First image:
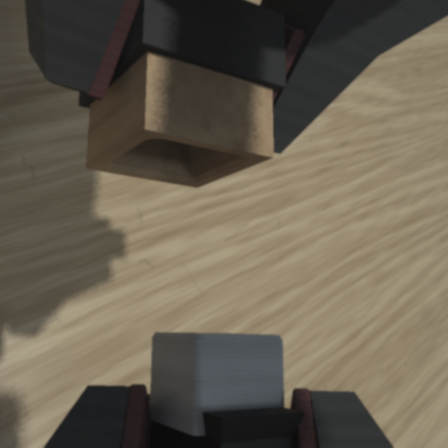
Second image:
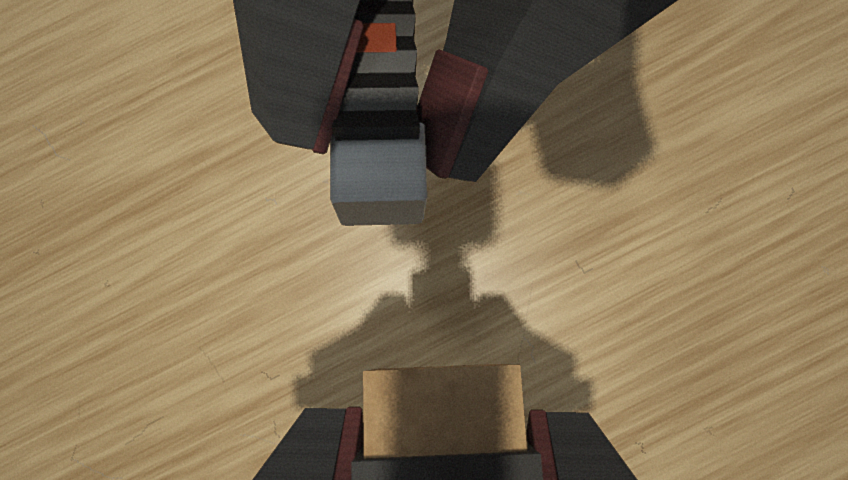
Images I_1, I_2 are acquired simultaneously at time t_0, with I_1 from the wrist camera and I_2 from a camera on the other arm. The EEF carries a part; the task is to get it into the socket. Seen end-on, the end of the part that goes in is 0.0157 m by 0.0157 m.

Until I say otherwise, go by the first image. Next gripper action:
Turn the part 2 degrees clockwise, as seen from its rear end. Shift the part 0.0067 m left and 0.0062 m to the near side. Then push it straight in.
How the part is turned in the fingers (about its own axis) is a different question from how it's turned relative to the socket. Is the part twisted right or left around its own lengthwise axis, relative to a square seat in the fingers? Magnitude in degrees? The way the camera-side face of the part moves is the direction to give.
Right, 32 degrees
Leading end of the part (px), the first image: (215, 333)
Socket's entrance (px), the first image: (175, 163)
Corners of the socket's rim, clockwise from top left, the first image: (107, 167), (153, 139), (248, 159), (192, 182)
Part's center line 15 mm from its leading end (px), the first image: (214, 435)
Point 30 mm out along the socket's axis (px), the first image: (171, 360)
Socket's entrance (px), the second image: (439, 367)
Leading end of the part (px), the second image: (380, 214)
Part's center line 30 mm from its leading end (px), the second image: (377, 58)
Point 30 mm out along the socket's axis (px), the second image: (431, 187)
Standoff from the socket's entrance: 0.0261 m
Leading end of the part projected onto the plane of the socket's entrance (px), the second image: (383, 369)
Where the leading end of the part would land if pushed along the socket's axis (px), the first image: (216, 174)
